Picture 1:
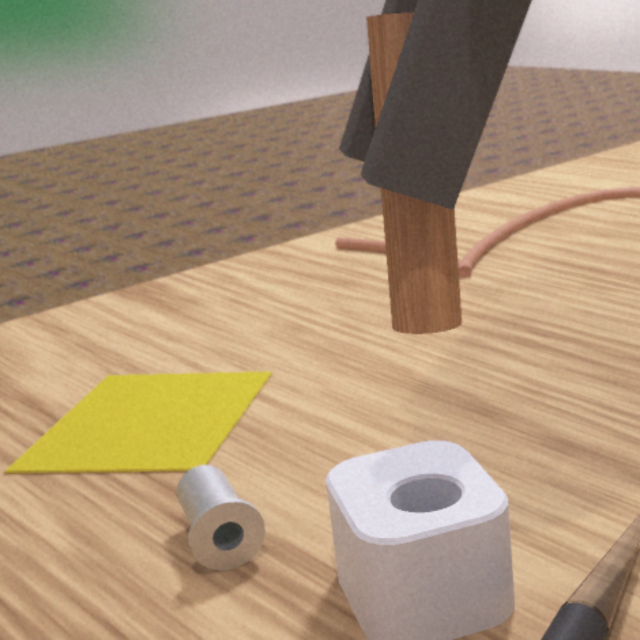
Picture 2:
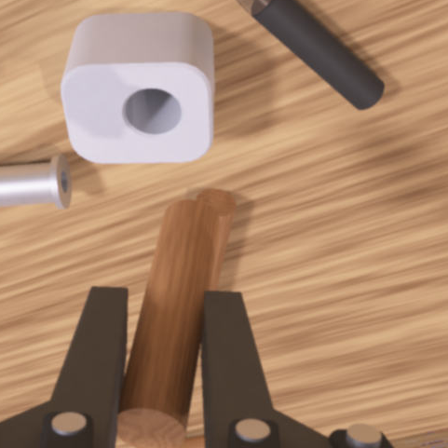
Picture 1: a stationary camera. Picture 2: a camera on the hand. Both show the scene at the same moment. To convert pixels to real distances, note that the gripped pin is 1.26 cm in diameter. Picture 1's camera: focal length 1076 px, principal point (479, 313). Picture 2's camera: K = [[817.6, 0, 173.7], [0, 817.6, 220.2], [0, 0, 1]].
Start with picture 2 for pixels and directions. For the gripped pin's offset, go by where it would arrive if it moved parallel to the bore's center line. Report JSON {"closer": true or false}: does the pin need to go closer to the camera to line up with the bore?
{"closer": false}
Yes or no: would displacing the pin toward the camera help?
No
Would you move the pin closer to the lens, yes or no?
No
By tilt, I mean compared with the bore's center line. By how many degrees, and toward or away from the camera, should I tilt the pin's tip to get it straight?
2 degrees, toward the camera.
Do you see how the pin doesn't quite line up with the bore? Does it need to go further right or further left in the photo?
It needs to go further left.
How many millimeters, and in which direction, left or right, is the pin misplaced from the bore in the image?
11.2 mm, right
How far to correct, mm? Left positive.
11.2 mm
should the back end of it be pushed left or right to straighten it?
right
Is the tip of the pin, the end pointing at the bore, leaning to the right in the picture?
Yes
